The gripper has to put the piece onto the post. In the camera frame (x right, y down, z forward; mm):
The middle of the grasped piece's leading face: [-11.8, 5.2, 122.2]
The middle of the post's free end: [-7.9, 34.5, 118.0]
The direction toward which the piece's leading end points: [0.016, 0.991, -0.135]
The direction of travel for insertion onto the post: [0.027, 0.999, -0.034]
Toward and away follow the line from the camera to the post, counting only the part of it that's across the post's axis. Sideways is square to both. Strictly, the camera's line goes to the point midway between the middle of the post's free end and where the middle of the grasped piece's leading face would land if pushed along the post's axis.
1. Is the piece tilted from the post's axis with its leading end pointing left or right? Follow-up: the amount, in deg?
Left, 1.1 degrees
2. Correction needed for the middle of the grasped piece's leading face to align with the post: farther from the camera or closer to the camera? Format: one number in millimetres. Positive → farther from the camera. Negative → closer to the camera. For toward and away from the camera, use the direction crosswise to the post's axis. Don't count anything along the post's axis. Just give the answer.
-3
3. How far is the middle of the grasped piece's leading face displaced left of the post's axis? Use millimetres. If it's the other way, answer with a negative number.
3
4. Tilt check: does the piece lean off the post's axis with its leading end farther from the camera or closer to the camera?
Closer
